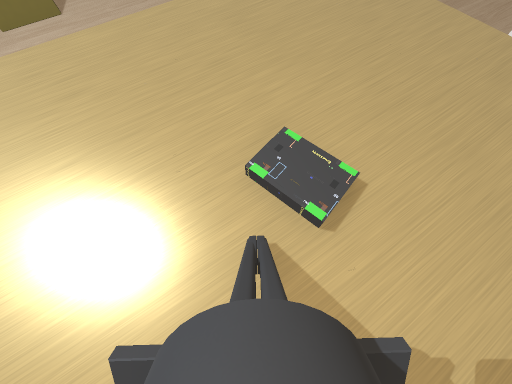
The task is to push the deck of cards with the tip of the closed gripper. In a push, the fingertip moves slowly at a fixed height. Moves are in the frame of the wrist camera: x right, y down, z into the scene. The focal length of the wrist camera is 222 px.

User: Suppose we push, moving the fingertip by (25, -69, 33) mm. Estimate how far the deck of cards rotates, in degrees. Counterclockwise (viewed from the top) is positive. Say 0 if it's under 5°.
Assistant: -32

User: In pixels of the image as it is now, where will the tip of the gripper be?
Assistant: (282, 161)

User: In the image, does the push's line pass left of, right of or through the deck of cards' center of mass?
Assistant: Left of it
